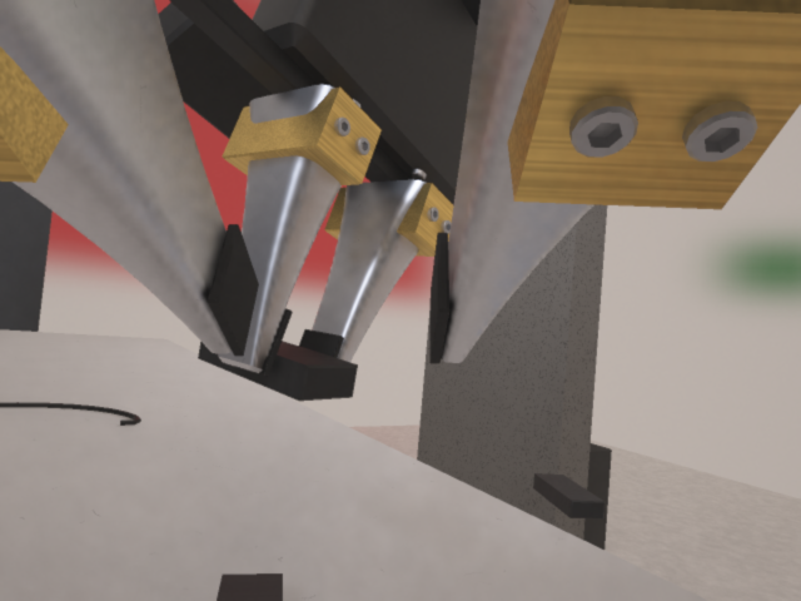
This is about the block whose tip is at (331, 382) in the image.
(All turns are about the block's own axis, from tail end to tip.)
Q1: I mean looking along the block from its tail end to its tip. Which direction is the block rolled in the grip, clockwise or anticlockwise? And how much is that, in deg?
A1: clockwise, 17°

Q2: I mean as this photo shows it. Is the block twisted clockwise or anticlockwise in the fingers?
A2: anticlockwise

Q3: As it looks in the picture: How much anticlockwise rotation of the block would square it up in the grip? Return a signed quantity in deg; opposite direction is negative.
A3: -17

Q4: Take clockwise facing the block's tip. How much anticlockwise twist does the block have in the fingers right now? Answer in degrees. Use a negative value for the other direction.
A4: 17
